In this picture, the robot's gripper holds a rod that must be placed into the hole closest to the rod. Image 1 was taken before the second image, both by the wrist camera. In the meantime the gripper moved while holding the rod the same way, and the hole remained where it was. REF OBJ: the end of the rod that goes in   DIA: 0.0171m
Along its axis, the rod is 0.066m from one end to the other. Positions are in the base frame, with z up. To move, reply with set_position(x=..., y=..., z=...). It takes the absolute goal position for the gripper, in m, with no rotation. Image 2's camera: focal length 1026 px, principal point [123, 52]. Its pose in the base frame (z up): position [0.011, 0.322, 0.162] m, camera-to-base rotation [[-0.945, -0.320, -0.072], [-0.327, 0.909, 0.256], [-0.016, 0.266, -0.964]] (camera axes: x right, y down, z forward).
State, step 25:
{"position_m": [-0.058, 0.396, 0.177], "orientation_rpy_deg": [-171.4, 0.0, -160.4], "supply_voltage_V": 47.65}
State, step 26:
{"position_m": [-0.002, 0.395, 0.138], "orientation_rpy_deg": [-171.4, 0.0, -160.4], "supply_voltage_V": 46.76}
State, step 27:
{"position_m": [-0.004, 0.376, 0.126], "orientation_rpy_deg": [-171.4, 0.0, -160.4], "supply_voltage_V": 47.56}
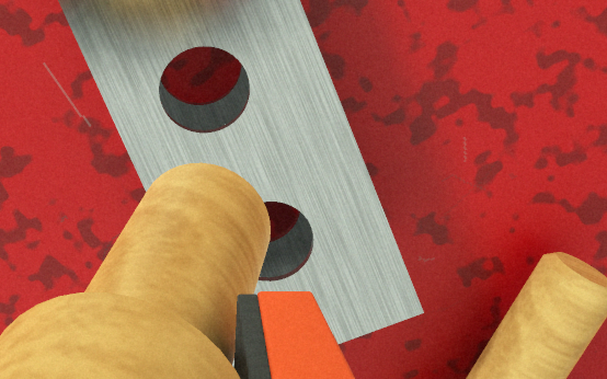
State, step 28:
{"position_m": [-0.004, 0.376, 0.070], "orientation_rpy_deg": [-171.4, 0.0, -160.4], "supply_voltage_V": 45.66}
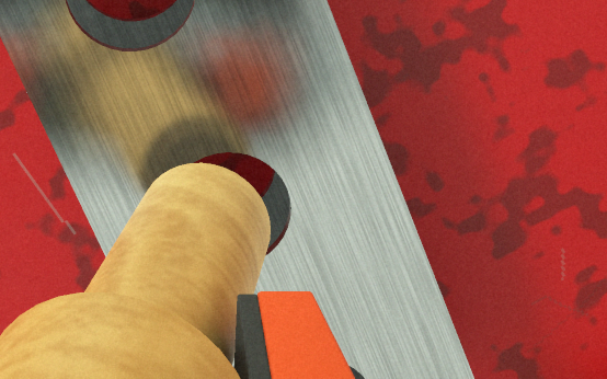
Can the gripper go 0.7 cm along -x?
set_position(x=-0.011, y=0.376, z=0.070)
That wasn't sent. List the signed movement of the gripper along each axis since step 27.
[0.000, 0.000, -0.056]
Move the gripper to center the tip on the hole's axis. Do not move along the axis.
set_position(x=-0.008, y=0.377, z=0.070)
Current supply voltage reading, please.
45.66 V
